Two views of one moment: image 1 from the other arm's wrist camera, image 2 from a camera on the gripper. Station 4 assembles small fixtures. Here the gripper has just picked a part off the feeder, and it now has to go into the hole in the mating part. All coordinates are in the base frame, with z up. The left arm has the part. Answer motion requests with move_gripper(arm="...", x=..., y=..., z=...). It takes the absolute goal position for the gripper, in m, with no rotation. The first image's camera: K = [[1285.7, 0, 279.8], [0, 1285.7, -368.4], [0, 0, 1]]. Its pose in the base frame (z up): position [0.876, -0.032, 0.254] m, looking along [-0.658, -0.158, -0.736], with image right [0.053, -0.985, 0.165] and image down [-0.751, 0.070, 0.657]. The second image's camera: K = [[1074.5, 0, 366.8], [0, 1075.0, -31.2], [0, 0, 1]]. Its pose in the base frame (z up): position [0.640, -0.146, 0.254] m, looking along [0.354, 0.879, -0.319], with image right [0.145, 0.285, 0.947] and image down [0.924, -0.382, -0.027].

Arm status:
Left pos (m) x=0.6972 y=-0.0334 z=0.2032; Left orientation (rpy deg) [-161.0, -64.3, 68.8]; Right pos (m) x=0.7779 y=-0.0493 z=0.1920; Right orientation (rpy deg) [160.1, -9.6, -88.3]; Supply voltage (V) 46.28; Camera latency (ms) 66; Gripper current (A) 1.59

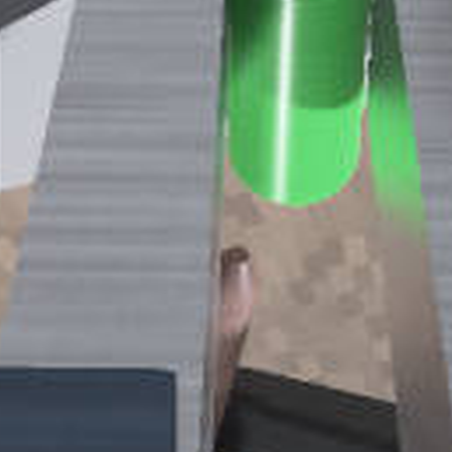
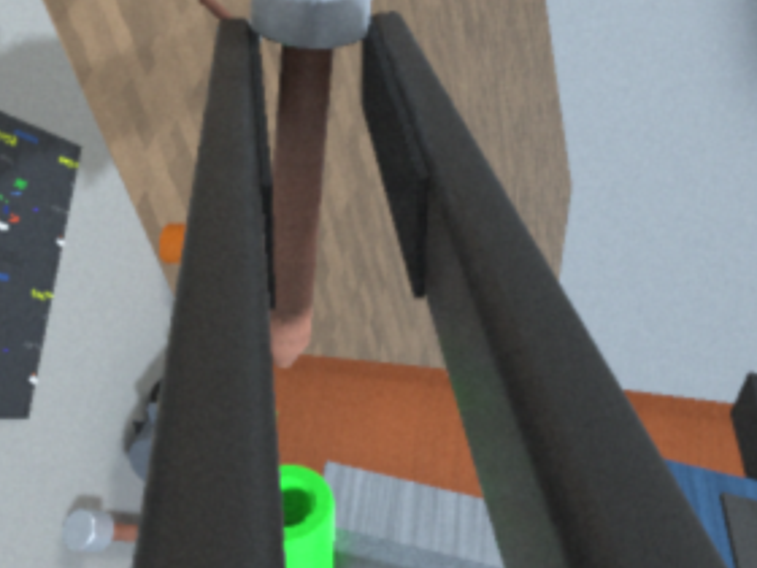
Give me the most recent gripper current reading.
1.59 A
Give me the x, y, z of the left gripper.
x=0.6972 y=-0.0334 z=0.2032
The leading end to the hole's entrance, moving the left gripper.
move_gripper(arm="left", x=0.7165, y=-0.0383, z=0.2019)
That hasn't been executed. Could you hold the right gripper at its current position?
move_gripper(arm="right", x=0.7779, y=-0.0493, z=0.1920)
